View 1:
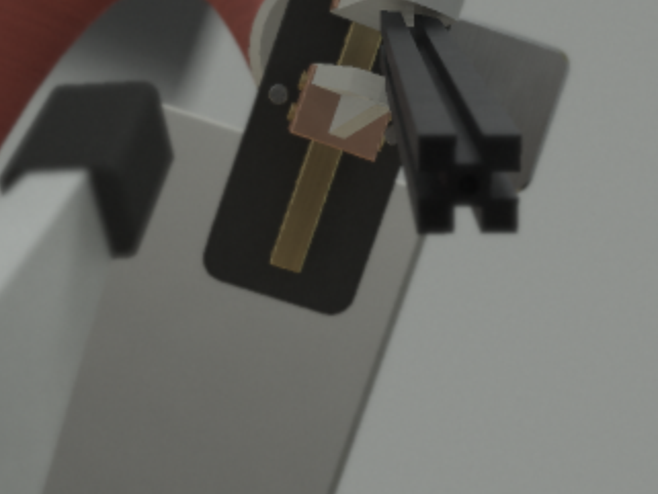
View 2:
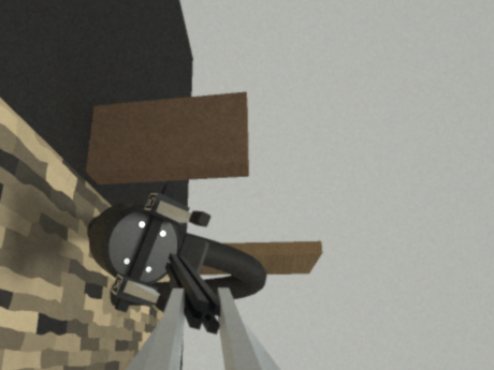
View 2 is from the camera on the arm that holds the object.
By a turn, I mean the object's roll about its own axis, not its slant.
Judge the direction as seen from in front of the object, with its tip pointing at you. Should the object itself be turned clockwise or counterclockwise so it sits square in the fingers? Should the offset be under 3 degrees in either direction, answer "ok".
Clockwise
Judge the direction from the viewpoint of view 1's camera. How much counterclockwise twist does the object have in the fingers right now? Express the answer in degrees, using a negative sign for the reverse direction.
19.7
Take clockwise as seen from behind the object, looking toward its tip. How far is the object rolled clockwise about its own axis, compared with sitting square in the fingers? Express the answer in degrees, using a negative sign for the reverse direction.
19.7
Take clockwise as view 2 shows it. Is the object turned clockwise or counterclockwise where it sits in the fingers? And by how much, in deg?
19.7 degrees clockwise
